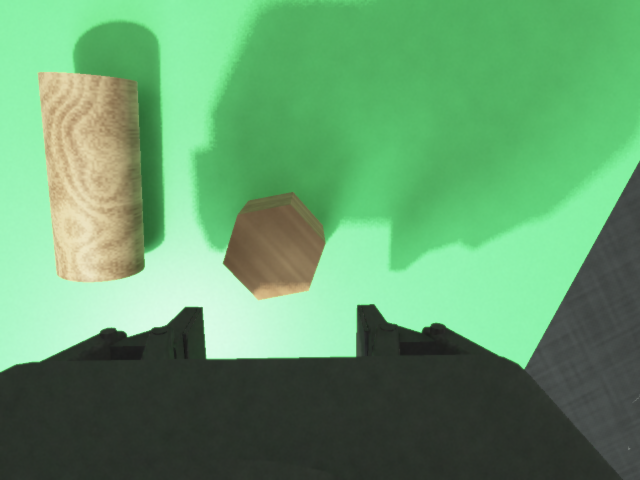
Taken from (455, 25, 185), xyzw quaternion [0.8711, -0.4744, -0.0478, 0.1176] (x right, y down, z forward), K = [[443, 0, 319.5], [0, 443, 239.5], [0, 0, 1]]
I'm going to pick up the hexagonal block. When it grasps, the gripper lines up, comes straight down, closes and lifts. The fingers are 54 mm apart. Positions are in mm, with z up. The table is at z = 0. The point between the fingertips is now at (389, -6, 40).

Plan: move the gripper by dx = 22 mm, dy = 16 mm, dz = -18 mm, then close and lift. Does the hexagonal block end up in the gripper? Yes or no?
Yes
